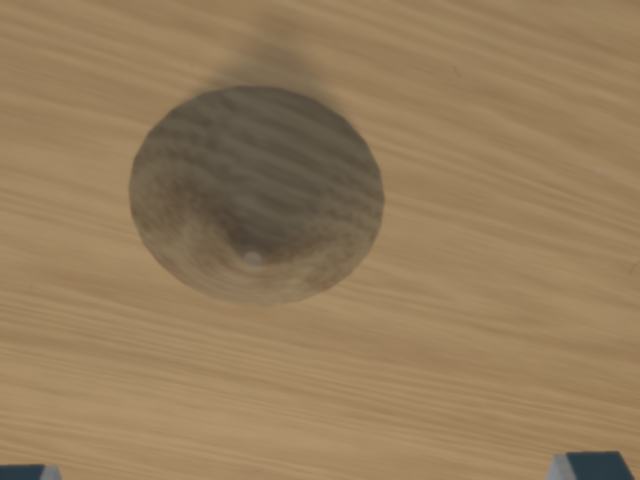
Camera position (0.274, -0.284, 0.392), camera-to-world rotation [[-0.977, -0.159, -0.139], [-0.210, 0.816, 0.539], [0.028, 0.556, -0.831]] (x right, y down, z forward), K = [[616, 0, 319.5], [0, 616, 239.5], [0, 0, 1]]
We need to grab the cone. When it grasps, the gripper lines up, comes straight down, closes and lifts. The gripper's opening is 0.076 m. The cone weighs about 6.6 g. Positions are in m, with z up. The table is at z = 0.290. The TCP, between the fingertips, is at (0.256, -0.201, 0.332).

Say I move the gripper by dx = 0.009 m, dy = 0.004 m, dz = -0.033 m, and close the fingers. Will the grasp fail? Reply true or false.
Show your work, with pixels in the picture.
Open fingertips: (70, 347) and (442, 340)
Their height above the table: 0.008 m
Way in: clear.
Between the pads: nothing. They close 0.007 m short of it.
Answer: true

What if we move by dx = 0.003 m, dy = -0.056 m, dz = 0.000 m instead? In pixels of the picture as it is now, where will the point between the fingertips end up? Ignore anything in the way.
(381, 157)
